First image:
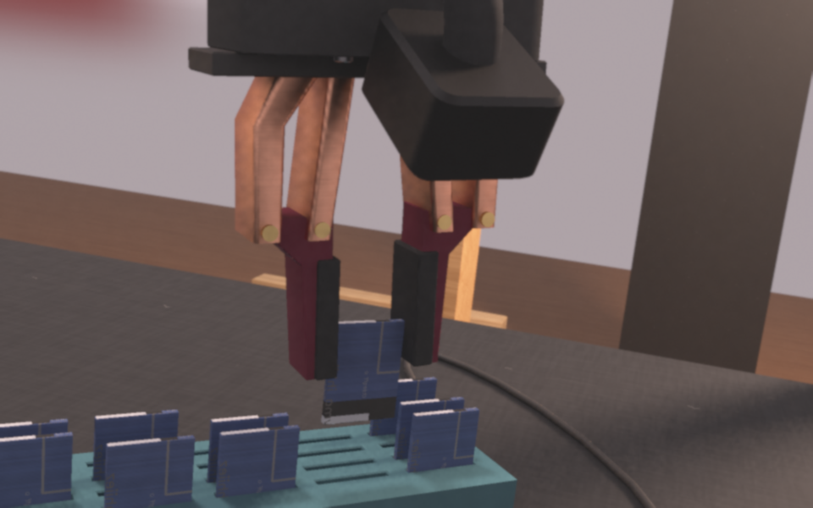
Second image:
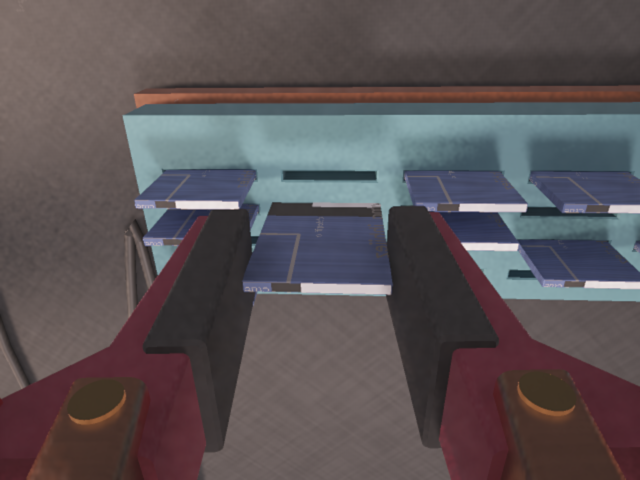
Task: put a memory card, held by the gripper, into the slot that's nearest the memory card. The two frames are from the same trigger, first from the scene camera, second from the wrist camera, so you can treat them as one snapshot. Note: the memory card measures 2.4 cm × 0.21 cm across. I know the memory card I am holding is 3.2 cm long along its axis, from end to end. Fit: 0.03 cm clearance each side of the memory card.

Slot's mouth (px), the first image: (352,477)
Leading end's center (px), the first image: (358,420)
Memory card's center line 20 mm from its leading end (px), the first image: (364,358)
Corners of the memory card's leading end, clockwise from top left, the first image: (321,422), (391,415), (394,418), (323,424)
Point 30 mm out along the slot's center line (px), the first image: (361,387)
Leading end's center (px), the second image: (326,206)
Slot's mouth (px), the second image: (329,176)
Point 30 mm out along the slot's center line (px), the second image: (323,227)
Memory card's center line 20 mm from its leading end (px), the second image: (320,251)
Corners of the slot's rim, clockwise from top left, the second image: (282,170), (377,171), (376,181), (282,180)
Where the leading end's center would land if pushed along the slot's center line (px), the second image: (329,176)
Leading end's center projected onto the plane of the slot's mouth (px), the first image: (352,477)
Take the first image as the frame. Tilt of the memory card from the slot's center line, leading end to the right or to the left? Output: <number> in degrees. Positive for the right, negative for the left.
0
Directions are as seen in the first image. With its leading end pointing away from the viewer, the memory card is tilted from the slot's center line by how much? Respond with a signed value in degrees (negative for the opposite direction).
0
